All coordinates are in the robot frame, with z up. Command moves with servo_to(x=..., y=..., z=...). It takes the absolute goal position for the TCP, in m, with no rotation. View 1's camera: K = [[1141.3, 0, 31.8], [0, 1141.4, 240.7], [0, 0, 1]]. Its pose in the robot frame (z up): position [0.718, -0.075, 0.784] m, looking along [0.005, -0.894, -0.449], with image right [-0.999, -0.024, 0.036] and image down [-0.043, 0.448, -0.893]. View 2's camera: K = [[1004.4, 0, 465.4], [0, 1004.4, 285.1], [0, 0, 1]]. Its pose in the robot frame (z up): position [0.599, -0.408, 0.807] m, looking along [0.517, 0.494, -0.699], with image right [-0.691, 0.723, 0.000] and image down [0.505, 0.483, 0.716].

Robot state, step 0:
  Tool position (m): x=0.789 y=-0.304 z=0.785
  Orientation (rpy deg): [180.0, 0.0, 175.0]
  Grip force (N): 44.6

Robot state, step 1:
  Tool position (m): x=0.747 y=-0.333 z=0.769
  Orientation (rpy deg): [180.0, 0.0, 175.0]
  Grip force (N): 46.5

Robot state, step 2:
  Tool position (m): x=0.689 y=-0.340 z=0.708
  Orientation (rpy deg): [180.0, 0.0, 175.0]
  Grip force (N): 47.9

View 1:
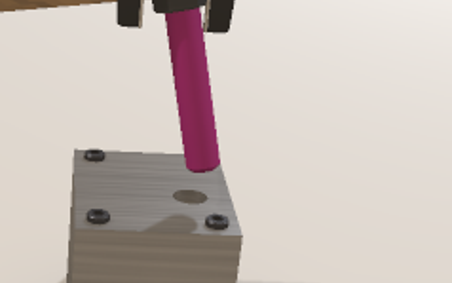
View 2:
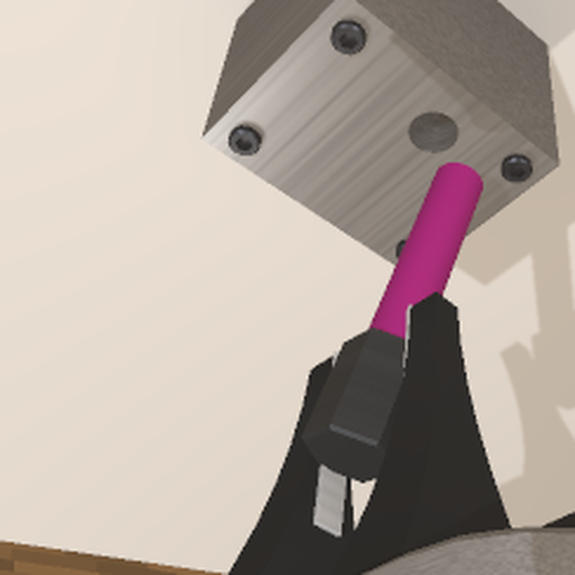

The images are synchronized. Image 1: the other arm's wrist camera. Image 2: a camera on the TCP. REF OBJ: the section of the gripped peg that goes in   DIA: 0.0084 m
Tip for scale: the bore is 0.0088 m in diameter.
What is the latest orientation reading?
[180.0, 0.0, 175.0]
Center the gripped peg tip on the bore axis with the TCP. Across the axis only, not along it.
servo_to(x=0.691, y=-0.345, z=0.708)
